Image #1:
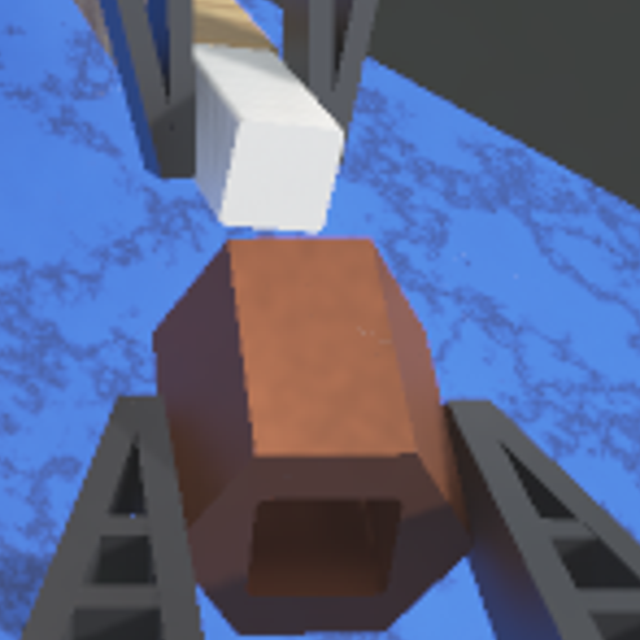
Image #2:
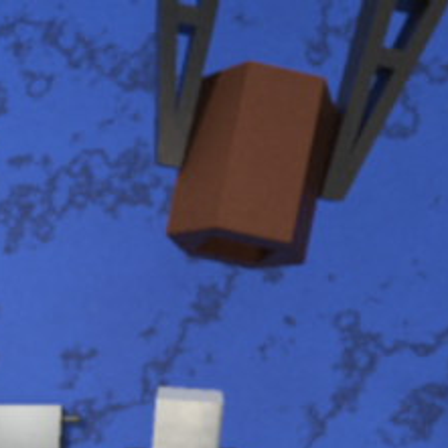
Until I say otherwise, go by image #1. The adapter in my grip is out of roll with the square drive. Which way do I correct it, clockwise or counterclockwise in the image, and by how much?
Clockwise, by 11°.
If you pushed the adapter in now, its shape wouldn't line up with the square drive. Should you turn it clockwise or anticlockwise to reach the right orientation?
Turn it clockwise.
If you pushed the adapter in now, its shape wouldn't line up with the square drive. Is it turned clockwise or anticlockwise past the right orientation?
It's turned anticlockwise past it.
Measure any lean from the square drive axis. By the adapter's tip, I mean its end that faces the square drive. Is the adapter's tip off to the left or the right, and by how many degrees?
The right, 9°
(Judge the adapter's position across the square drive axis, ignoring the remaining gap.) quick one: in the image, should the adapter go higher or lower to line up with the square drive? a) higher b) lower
a
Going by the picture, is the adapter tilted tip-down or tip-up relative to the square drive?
tip-up
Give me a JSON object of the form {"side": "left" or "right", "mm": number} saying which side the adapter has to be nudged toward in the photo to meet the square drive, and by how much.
{"side": "right", "mm": 7.0}
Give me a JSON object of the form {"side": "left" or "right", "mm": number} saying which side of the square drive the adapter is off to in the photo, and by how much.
{"side": "left", "mm": 7.0}
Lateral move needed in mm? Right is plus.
7.0 mm
